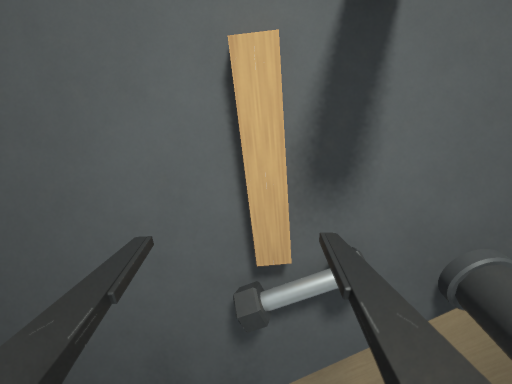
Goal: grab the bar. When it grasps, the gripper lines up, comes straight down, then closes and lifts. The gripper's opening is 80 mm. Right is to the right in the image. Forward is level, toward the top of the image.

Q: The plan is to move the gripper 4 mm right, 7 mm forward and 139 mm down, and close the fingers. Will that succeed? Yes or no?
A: Yes
